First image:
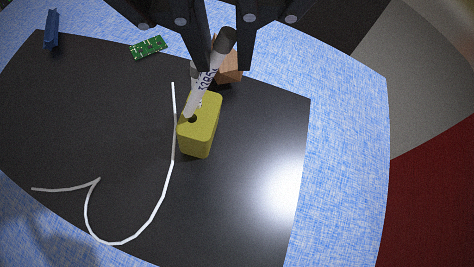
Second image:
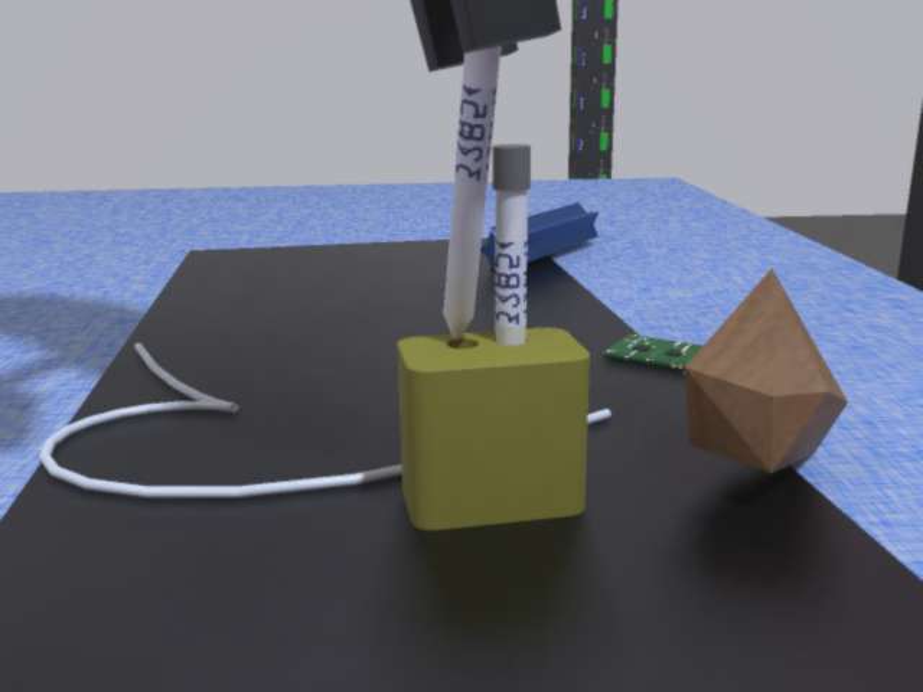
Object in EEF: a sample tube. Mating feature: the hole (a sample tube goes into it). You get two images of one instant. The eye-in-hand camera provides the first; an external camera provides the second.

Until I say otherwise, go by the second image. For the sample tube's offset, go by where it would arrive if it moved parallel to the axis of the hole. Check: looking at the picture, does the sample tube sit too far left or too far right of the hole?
Too far left

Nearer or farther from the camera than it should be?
farther

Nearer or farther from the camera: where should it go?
nearer

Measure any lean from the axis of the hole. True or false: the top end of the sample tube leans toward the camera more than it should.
True

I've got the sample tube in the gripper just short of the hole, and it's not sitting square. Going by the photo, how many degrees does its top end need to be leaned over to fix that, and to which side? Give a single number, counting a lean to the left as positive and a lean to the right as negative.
5.3°
